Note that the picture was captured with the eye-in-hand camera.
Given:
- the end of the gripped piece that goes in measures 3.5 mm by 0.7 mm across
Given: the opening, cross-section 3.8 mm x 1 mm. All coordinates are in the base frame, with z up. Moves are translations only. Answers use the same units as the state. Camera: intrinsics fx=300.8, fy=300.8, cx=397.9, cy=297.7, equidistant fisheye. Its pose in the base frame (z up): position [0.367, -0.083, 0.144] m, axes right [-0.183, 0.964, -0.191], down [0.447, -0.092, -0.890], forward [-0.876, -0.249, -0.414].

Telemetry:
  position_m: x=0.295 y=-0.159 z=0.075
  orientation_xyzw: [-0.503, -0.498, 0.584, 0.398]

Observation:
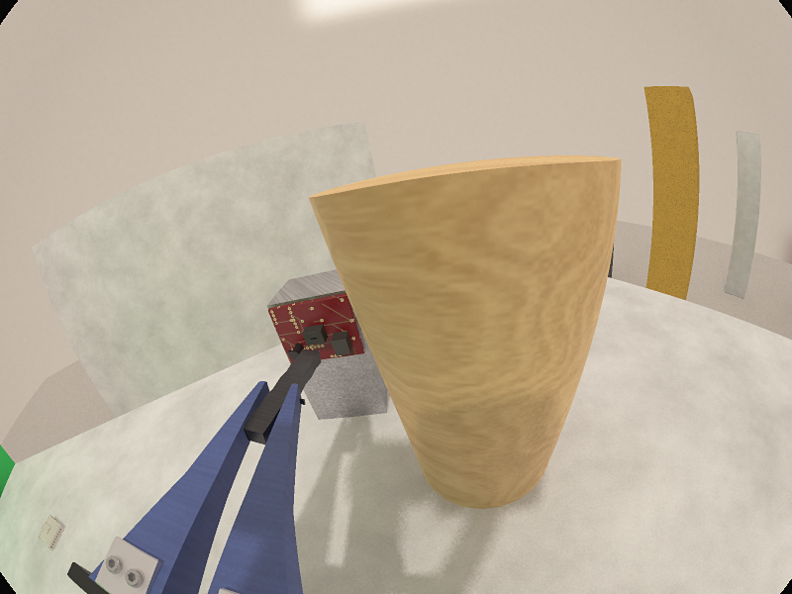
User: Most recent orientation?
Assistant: [-0.503, -0.498, 0.584, 0.398]
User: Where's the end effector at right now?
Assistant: x=0.295 y=-0.159 z=0.075
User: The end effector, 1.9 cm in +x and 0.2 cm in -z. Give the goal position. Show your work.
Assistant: Now at x=0.295 y=-0.159 z=0.075
Move by x=0.019 y=0.000 z=-0.002
x: 0.295 + 0.019 = 0.314
y: -0.159 + 0.000 = -0.159
z: 0.075 - 0.002 = 0.073
=> x=0.314 y=-0.159 z=0.073
